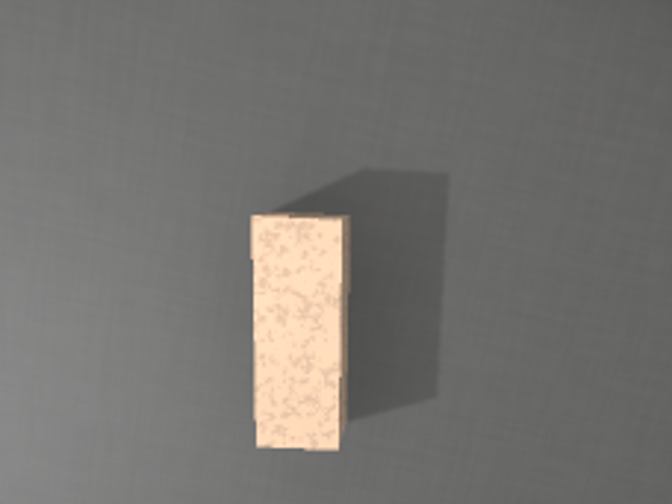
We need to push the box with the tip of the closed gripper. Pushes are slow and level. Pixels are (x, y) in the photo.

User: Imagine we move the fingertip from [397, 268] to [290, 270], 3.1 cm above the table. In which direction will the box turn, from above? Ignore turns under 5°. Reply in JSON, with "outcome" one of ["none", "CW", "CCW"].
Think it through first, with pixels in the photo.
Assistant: In the photo, it goes mostly left.
The center of mass is at [303, 329]. Projected to the push's height, it's at [299, 335].
The push's line passes above the center of mass.
Pushing left, above the center of mass, turns it counterclockwise.
Answer: {"outcome": "CCW"}
